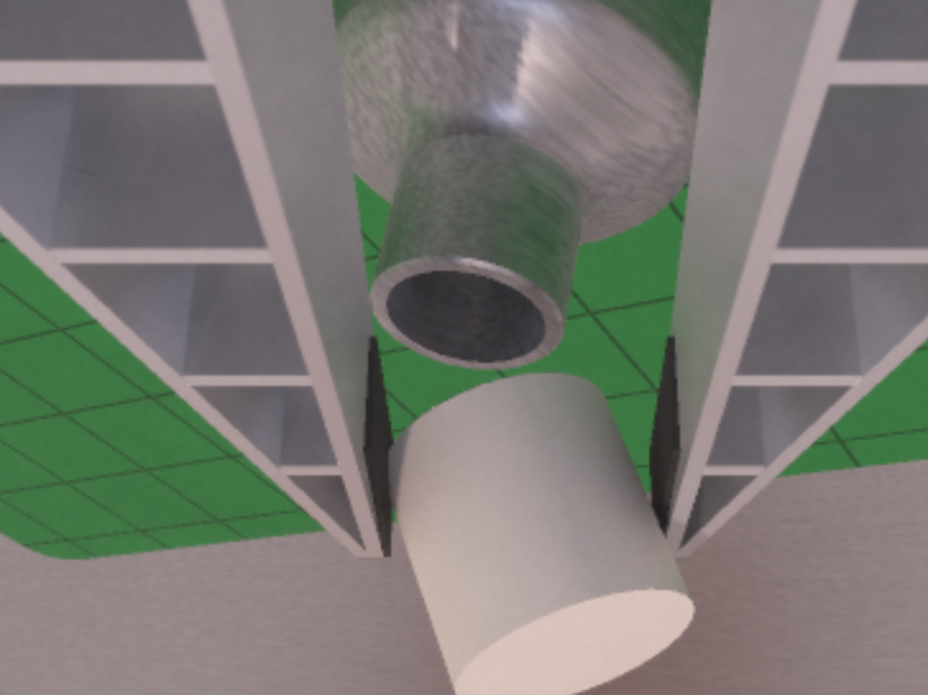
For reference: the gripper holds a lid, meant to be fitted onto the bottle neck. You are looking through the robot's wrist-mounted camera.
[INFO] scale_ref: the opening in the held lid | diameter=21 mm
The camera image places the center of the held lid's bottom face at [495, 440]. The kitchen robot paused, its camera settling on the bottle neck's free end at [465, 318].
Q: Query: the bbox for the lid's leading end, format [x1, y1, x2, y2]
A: [381, 370, 605, 502]
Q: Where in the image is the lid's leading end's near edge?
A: [506, 375]
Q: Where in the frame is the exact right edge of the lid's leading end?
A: [603, 415]
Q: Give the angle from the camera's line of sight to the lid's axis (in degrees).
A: 62
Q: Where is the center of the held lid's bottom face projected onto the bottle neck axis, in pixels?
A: [445, 417]
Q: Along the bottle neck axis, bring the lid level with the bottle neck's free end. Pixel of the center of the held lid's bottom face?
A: [513, 341]
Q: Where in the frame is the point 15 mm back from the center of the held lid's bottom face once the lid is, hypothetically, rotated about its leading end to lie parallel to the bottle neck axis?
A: [469, 575]
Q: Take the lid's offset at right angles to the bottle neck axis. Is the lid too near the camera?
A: No
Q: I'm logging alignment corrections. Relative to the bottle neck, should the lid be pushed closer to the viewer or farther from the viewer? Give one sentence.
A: It should be pushed closer to the viewer.
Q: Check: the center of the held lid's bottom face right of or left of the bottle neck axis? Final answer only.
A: Right
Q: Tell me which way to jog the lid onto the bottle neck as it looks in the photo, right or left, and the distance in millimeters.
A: Left, 5.3 millimeters
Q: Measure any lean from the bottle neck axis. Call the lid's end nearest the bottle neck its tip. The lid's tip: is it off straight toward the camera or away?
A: Away, by 4°.
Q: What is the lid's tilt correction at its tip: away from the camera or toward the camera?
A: The tip needs 4° toward the camera.
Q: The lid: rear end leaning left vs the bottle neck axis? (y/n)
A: No
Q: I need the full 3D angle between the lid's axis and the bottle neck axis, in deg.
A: 28
